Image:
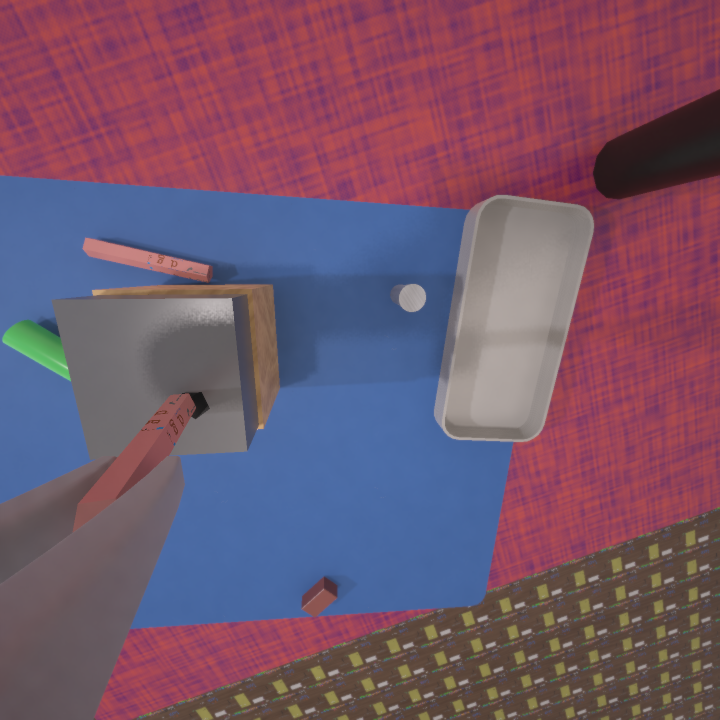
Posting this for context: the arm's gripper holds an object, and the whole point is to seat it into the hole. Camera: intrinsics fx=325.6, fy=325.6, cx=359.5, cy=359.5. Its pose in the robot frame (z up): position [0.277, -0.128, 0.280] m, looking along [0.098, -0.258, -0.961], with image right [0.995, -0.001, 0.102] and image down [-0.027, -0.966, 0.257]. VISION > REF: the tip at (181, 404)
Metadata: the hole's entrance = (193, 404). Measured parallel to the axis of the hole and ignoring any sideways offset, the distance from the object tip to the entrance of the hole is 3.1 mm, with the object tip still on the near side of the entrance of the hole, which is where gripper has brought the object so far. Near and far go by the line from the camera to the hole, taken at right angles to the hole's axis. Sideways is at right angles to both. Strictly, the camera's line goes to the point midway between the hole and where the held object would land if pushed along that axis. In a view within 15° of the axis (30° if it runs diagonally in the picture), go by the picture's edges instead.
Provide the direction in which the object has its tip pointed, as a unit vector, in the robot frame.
[-0.16, -0.02, -0.99]
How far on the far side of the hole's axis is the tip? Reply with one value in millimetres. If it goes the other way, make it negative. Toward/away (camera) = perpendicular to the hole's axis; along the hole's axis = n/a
3
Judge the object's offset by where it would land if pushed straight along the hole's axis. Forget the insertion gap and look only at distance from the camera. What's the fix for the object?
Move it toward the camera.
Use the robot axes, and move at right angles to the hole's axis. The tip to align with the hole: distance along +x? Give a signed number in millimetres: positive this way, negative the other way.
5
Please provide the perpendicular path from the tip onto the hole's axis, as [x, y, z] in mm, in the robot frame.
[4.8, -1.4, 0.0]
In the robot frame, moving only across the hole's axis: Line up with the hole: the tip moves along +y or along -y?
-y
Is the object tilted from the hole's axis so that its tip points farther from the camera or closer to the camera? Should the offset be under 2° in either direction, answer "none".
Farther
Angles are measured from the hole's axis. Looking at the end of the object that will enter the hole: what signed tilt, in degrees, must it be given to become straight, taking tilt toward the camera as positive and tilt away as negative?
8°
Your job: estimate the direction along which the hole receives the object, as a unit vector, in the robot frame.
[0.00, 0.00, -1.00]
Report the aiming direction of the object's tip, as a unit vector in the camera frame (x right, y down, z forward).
[-0.26, -0.23, 0.94]
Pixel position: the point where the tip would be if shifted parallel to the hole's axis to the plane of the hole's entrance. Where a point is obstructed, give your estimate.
(183, 402)
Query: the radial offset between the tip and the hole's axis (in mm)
5
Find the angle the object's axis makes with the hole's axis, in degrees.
9
